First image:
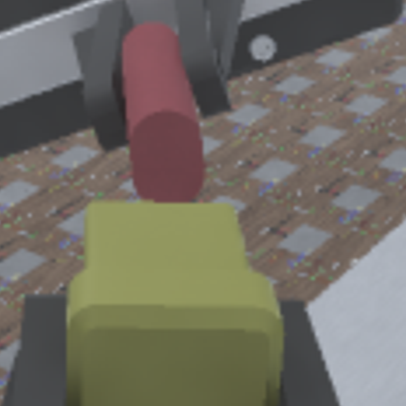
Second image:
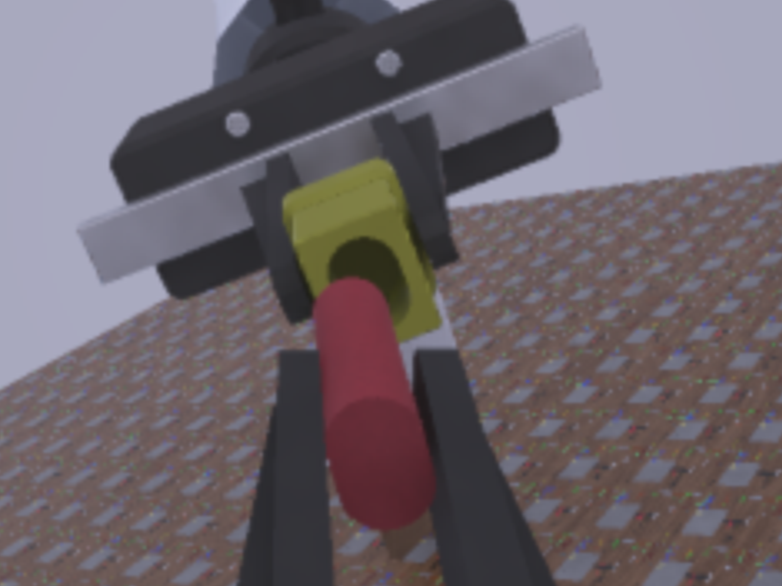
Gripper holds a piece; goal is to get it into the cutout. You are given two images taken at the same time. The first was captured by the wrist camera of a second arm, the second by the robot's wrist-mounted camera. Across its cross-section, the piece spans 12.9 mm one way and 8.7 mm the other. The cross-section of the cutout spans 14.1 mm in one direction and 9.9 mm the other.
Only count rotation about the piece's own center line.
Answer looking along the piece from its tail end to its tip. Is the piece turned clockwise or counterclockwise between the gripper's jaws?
Counterclockwise
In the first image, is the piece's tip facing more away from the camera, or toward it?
Toward
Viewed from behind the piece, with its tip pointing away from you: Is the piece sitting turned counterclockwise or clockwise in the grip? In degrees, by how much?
15 deg counterclockwise
